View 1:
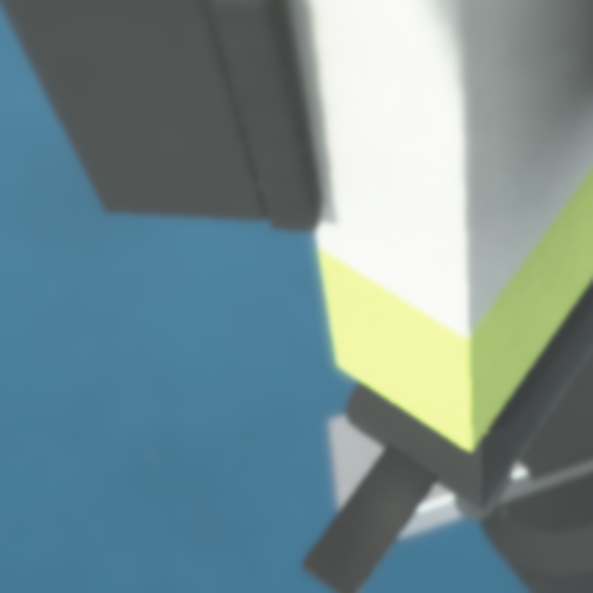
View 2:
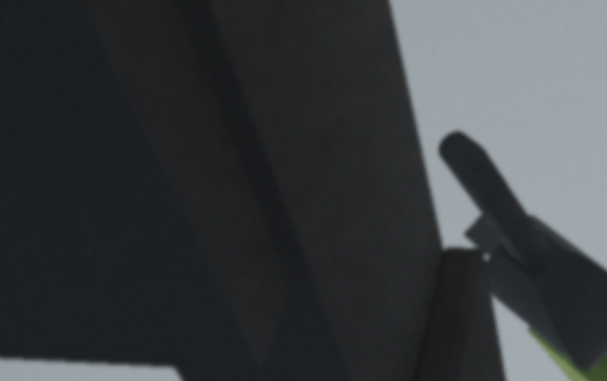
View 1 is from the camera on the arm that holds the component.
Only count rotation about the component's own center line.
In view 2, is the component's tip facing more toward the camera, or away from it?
toward
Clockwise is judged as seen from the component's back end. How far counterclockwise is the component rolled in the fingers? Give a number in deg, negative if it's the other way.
-30.6
